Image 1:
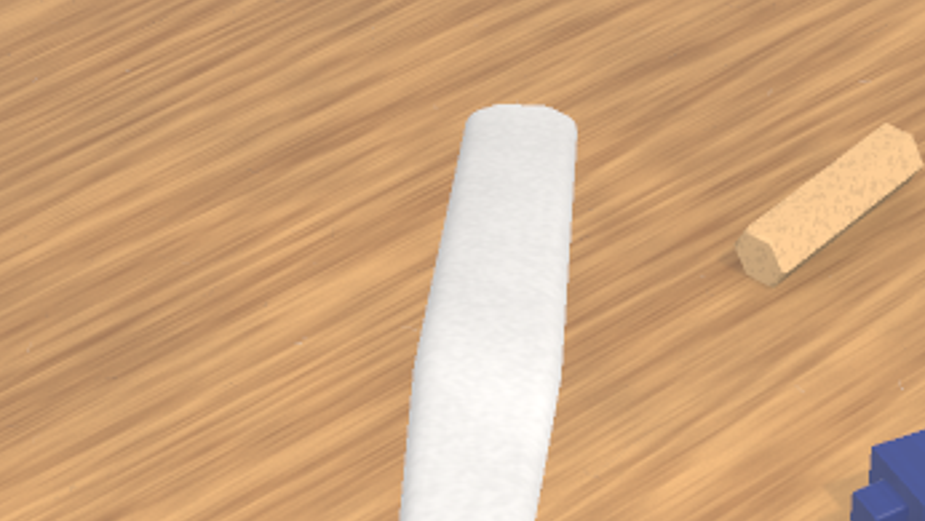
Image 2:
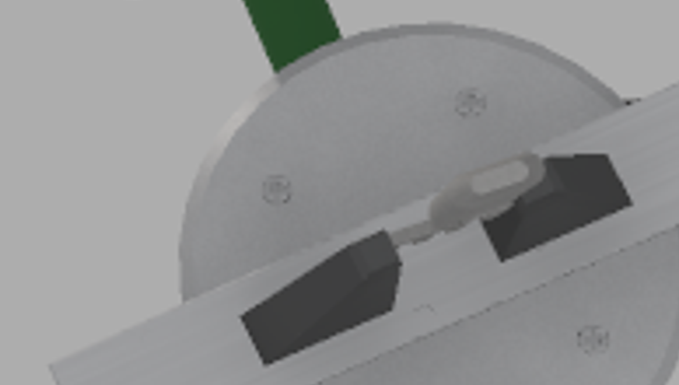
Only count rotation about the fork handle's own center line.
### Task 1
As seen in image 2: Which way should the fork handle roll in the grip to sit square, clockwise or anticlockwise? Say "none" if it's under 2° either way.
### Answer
anticlockwise

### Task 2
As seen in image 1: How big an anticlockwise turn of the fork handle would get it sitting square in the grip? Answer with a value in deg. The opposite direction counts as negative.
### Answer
-5

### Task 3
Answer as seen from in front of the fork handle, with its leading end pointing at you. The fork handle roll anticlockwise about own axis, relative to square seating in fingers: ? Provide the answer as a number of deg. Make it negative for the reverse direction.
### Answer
-5

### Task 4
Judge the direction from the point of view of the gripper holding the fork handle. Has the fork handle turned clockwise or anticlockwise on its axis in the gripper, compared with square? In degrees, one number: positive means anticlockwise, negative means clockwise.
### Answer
5
